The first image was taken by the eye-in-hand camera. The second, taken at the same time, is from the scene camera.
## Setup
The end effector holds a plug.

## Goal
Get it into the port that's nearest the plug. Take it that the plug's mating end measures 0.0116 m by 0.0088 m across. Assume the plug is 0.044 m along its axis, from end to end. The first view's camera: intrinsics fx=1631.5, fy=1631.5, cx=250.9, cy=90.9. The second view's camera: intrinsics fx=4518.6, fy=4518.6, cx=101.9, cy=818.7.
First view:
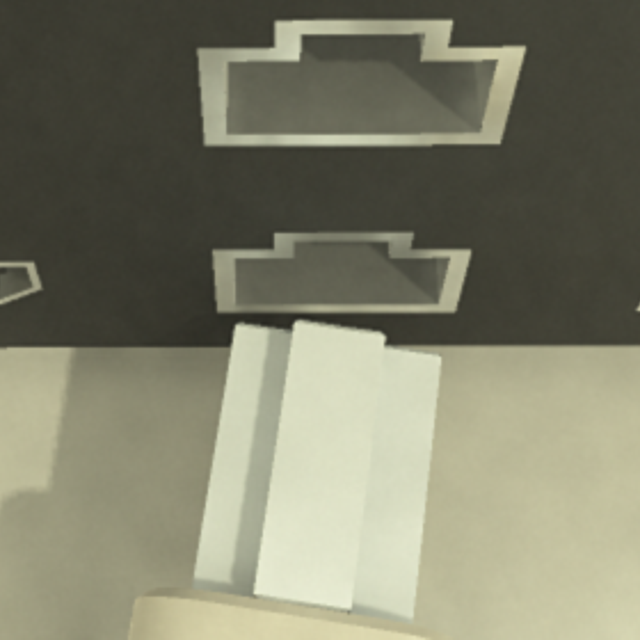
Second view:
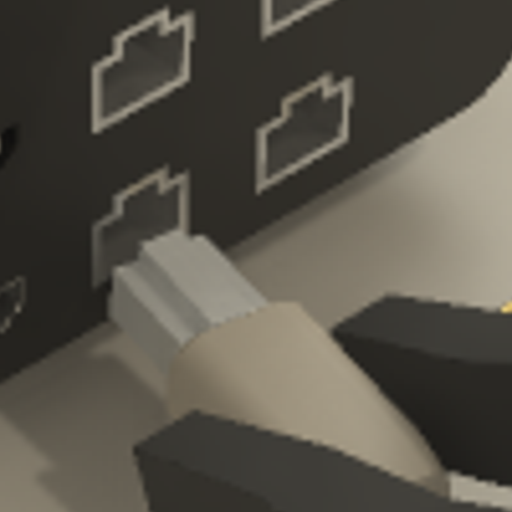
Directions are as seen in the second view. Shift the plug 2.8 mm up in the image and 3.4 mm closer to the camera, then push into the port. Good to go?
No. Swing the plug's back end 9° up in the image and 3° farther from the camera, pivoting on its leading end. Then make that move, and slide it straight in.
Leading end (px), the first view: (336, 353)
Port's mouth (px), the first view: (339, 281)
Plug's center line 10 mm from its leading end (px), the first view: (312, 527)
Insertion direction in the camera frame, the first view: [0.00, -0.87, 0.49]
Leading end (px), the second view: (154, 272)
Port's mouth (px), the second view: (139, 229)
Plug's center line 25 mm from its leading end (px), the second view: (284, 413)
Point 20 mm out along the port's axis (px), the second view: (266, 320)
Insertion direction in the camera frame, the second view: [-0.67, -0.55, 0.50]
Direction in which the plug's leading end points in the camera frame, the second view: [-0.54, -0.66, 0.52]
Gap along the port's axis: 2.6 mm
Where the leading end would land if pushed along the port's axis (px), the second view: (138, 261)
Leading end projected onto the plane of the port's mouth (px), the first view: (335, 310)
